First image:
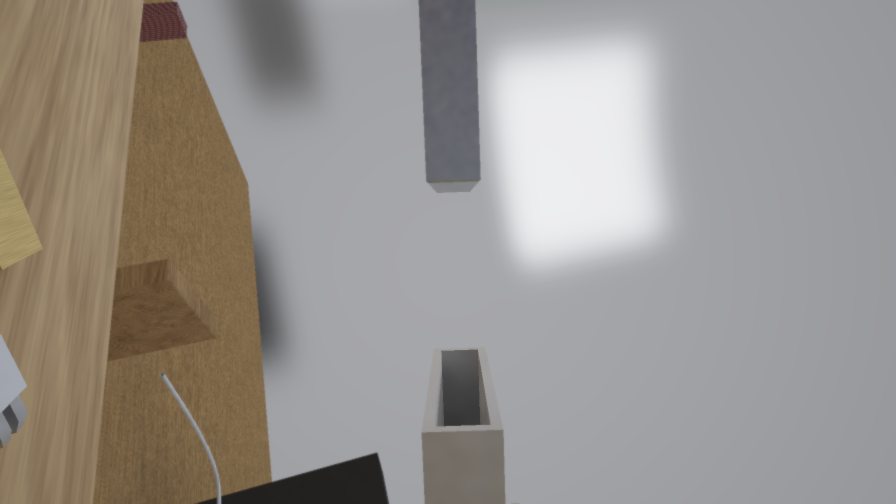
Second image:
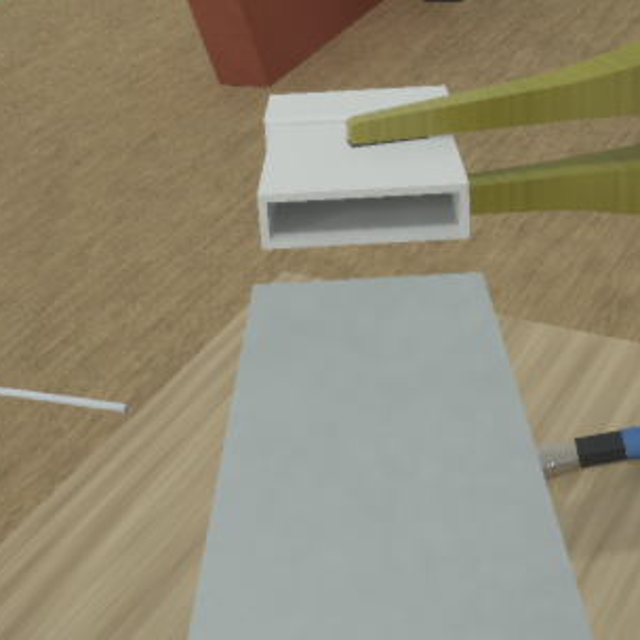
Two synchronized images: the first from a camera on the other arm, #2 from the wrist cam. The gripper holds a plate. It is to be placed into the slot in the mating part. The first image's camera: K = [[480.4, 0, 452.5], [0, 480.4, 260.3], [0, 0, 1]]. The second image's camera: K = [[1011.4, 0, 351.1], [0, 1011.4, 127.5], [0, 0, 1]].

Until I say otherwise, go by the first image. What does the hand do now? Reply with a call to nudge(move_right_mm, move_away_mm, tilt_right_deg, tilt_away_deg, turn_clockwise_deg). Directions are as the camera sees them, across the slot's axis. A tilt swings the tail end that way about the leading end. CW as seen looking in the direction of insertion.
nudge(0.0, 0.0, 0, 0, 0)
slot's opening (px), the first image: [460, 379]
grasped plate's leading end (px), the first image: [453, 188]
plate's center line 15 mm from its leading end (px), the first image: [449, 82]
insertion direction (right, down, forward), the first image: [0.04, 0.99, 0.10]
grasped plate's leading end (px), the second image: [368, 298]
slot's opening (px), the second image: [364, 216]
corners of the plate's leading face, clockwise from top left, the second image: [253, 283], [482, 271], [482, 313], [257, 325]
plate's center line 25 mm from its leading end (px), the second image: [374, 402]
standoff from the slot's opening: 28.8 mm
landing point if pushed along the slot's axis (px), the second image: [364, 216]
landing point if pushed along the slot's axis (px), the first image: [460, 379]
